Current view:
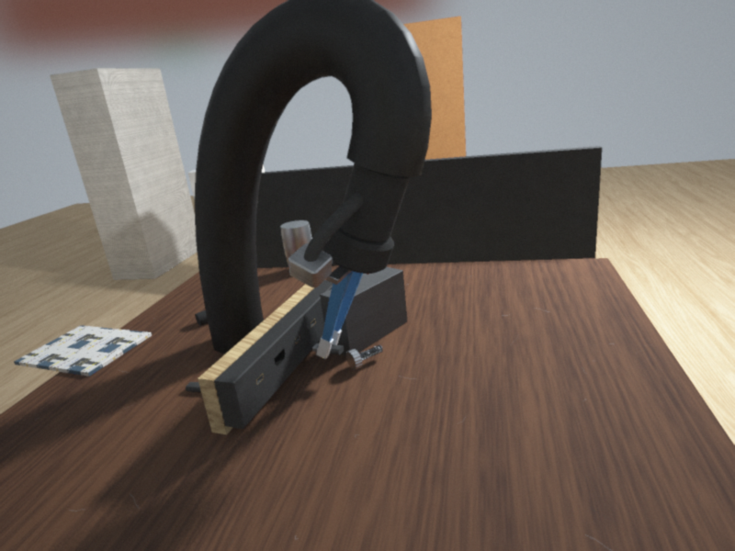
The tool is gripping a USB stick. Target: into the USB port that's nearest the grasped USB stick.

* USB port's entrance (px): [297, 339]
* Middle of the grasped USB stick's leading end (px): [314, 347]
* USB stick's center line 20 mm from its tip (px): [329, 349]
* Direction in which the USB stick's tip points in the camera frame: [-0.92, -0.04, 0.39]
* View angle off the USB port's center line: 62.0 degrees
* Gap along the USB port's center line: 21.8 mm
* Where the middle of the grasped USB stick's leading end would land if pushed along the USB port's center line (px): [298, 345]
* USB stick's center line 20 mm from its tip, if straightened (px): [329, 348]

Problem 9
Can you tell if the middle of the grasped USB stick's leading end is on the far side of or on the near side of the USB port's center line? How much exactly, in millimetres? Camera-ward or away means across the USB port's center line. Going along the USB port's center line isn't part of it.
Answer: Can't tell exactly from this view: somewhere between 2.0 mm to the near side and 9.0 mm to the far side. A closer look or another angle would help.

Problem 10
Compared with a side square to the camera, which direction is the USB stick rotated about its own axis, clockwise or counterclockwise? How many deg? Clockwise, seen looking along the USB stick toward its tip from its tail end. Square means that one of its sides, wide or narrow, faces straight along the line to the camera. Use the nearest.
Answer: Unclear from this view: somewhere between 10.0 degrees counterclockwise and 56.0 degrees counterclockwise. I'd look again from closer, or from another side.

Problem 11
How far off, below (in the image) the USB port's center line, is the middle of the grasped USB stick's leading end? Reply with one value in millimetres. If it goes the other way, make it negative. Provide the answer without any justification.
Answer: 7.7

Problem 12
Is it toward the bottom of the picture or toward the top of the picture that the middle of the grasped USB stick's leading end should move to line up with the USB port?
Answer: Up

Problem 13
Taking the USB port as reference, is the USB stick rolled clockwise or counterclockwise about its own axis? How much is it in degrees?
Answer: Hard to tell from this view: probably between 11.0 degrees clockwise and 35.0 degrees counterclockwise. A closer look or another angle would help.
